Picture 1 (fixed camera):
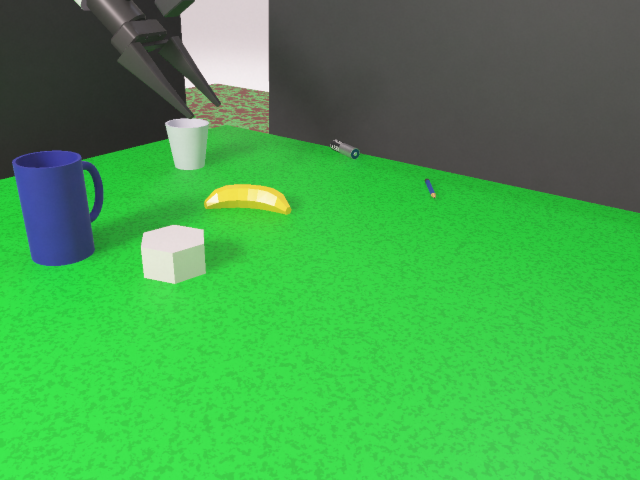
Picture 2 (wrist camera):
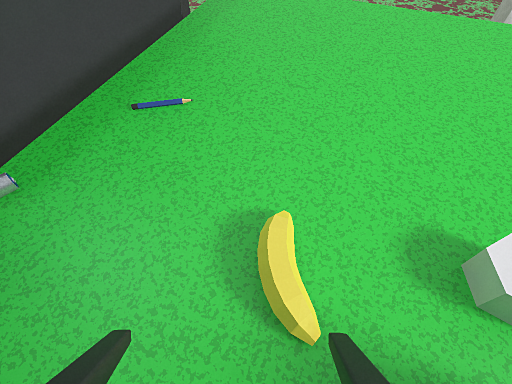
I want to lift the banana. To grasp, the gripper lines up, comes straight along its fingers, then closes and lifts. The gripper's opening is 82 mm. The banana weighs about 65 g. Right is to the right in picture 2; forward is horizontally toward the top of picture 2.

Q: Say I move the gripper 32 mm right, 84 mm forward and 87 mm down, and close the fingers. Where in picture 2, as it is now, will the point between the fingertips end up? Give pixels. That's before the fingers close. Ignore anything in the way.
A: [280, 246]

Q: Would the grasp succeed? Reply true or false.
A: false

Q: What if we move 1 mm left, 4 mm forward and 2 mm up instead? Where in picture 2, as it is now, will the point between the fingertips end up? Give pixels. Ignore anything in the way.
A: [228, 324]

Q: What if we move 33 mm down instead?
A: [234, 350]

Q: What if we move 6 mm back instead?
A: [228, 354]

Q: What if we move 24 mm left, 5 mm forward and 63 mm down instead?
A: [196, 349]

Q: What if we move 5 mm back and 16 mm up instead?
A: [226, 343]

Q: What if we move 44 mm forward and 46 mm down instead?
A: [238, 275]

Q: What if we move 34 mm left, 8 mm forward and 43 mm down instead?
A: [174, 336]
